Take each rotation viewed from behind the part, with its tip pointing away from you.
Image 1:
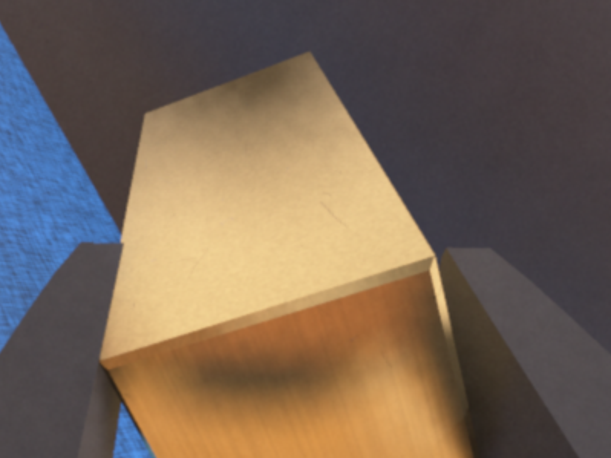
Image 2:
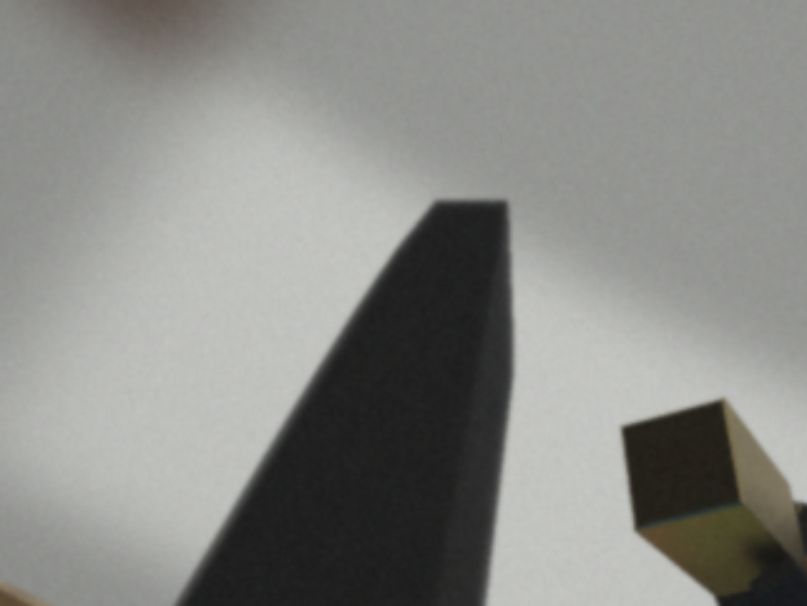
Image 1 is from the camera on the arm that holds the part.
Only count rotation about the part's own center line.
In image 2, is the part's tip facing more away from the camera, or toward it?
Toward
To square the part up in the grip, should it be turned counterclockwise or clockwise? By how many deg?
Clockwise, 21.2 degrees
